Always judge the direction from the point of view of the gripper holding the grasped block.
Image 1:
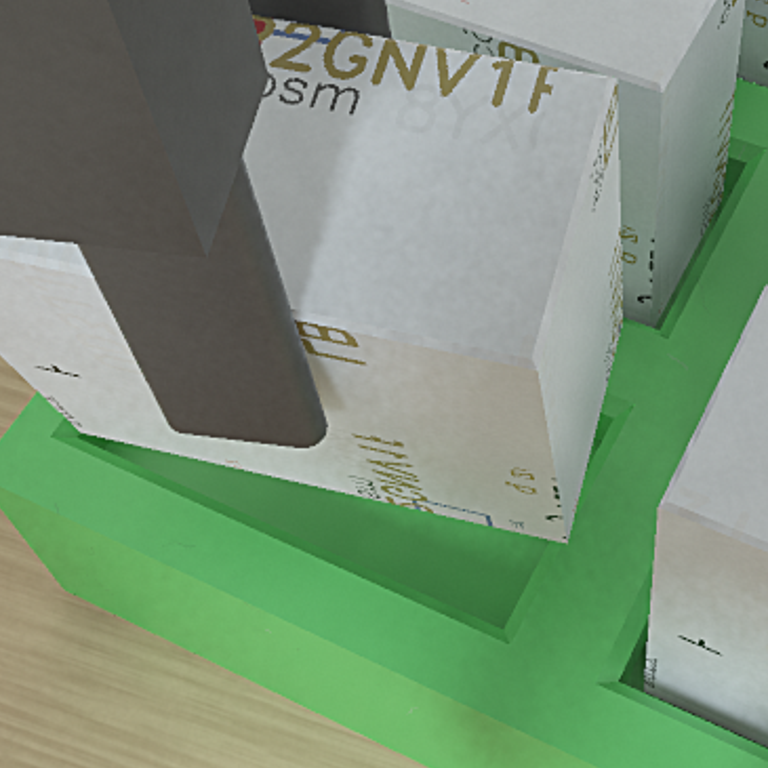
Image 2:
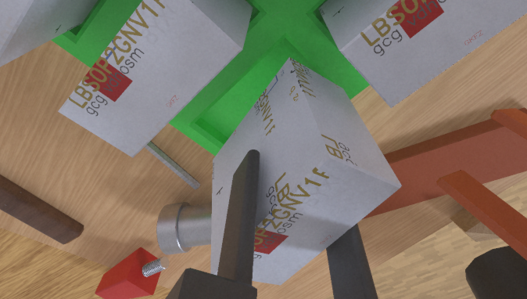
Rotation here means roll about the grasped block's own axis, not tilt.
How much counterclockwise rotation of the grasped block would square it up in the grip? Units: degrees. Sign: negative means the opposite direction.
6
